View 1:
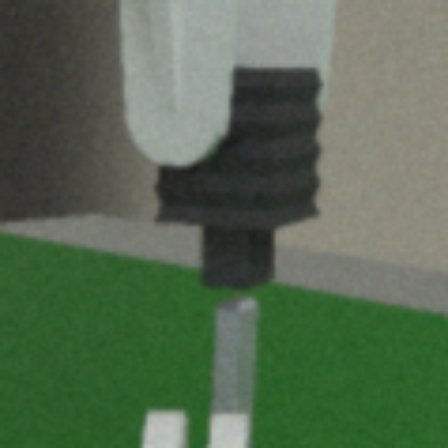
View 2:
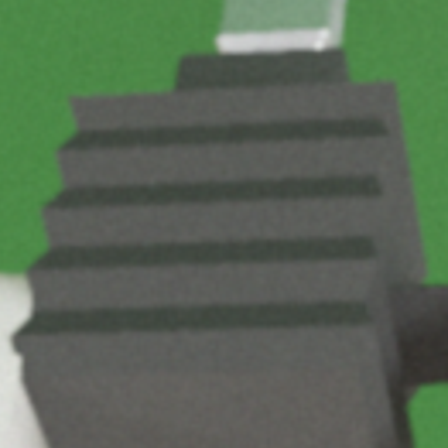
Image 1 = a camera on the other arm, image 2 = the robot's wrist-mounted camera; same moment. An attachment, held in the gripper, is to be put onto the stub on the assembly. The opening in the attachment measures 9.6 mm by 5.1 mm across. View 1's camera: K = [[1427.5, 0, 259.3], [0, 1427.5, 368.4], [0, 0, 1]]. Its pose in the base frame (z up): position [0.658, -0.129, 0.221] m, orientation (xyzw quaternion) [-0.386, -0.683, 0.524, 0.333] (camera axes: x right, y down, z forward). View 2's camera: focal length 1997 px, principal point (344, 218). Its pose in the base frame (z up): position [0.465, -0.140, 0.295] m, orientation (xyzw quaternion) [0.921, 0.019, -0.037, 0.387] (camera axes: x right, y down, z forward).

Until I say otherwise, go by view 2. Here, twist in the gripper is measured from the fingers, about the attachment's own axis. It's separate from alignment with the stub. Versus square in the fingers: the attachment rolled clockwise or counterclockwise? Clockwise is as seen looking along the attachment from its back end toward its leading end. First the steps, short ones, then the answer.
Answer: Across its leading end, its midline runs from (188, 91) to (352, 83)
Square in the fingers, that would run from (187, 82) to (353, 93)
So it's rolled about 9° counterclockwise
Final answer: Counterclockwise
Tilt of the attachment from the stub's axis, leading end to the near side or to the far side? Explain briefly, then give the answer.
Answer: Leading end at (270, 87)
30 mm back along its center line: (223, 394)
If it were straight, that would be at (221, 384)
The difference has a component of 10.2 px to the far side
At about 9.33 px/mm, that's 10.2 / 9.33 = 1.1 mm
Its back end leans asin(1.1 / 30) = 2° that way, so its leading end points to the near side
Final answer: Near side
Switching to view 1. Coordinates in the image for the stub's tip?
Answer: (237, 299)
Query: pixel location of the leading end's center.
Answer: (238, 283)
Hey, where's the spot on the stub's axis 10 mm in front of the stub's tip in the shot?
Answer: (240, 240)
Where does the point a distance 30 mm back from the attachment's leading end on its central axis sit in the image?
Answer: (241, 102)
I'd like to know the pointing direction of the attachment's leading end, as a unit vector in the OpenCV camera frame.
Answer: [-0.02, 0.98, 0.22]
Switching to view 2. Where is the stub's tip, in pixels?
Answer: (275, 64)
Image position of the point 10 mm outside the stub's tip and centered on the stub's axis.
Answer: (261, 151)
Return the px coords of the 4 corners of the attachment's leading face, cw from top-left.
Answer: (177, 51), (344, 43), (360, 123), (199, 130)
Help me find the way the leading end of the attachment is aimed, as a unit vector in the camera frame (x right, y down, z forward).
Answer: [0.08, -0.74, 0.67]
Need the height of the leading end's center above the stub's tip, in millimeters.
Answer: 2.8 mm
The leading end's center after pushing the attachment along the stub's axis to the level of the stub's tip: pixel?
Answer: (274, 63)
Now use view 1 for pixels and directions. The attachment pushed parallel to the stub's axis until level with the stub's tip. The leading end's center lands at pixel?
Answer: (238, 299)
